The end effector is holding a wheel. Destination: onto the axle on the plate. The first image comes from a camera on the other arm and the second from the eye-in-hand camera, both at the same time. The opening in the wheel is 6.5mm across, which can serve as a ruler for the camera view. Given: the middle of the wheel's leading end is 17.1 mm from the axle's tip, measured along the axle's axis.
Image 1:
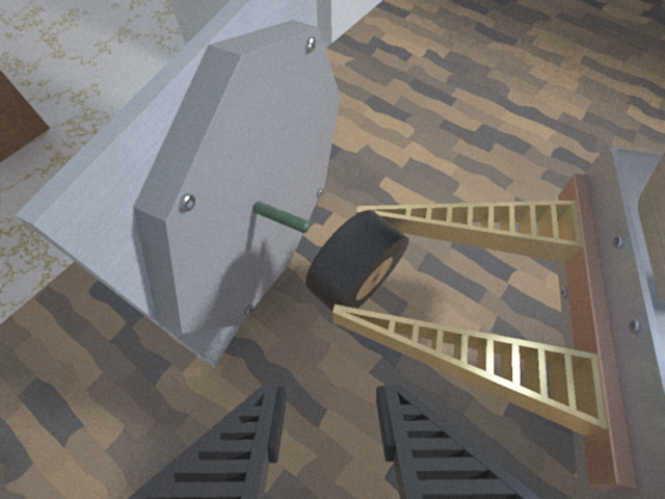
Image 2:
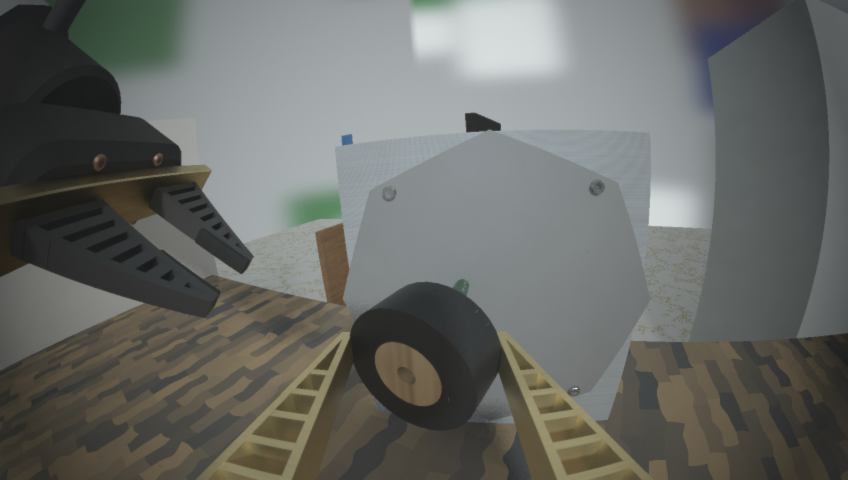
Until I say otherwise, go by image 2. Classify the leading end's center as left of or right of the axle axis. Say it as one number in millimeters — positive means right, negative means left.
-1.6
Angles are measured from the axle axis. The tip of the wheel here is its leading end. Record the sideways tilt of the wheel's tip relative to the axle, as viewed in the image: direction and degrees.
Right, 17°
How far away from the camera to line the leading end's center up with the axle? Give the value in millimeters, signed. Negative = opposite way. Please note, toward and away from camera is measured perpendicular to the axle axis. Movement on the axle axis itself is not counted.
-3.2
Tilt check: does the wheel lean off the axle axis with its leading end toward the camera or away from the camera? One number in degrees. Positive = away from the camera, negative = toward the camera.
-7
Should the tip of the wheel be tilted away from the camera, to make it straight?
Yes
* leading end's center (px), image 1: (340, 249)
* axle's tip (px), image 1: (308, 228)
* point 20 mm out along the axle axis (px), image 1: (349, 245)
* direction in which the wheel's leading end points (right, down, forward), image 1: [-0.72, -0.62, 0.31]
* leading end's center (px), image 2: (439, 341)
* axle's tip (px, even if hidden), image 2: (454, 312)
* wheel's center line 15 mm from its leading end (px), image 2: (415, 366)
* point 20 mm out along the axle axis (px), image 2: (445, 340)
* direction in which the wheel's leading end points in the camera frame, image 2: [0.52, -0.27, 0.81]
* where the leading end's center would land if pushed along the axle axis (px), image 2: (447, 317)
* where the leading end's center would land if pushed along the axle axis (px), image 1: (306, 235)
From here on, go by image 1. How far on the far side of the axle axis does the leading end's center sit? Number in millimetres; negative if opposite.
1.1
